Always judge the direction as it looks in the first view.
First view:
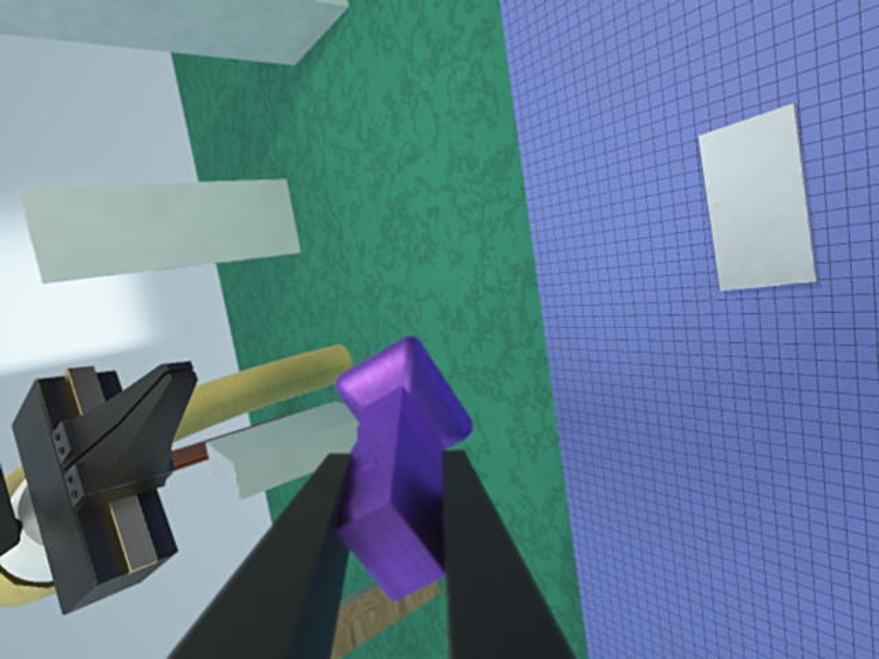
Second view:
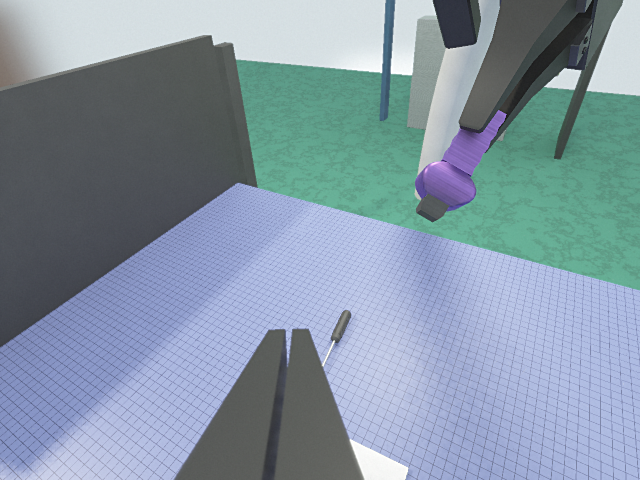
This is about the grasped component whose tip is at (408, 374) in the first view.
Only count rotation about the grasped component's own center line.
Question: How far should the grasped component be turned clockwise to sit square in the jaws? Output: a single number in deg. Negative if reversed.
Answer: 30
